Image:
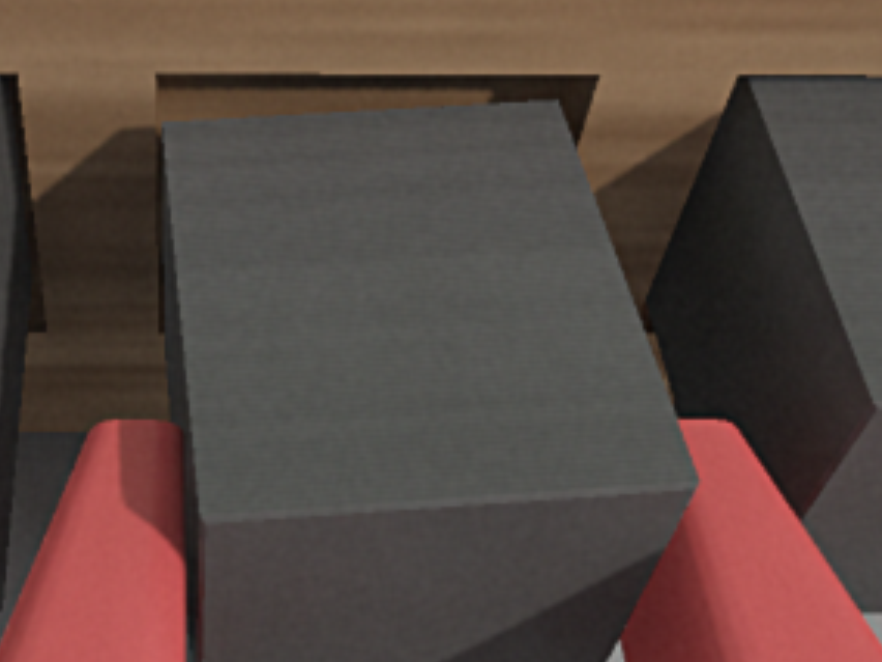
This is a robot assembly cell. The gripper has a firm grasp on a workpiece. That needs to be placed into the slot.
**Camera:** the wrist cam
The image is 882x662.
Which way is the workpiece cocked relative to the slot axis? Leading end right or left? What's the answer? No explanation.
Left
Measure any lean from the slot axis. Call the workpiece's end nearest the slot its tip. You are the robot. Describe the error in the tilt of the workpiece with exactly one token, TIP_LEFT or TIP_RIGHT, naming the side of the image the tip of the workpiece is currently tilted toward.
TIP_LEFT
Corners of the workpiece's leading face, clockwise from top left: [161, 118], [556, 97], [492, 333], [164, 354]
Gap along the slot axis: 1.3 mm
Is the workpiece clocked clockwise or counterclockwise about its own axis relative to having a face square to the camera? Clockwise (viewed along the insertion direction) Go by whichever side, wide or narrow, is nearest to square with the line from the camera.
Clockwise
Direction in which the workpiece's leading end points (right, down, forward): [-0.08, -0.73, 0.68]
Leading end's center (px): [343, 237]
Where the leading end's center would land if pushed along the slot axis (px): [342, 222]
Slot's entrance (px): [356, 217]
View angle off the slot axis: 50°
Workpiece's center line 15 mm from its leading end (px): [382, 424]
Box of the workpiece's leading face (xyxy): [161, 97, 556, 354]
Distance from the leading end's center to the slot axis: 1.1 mm
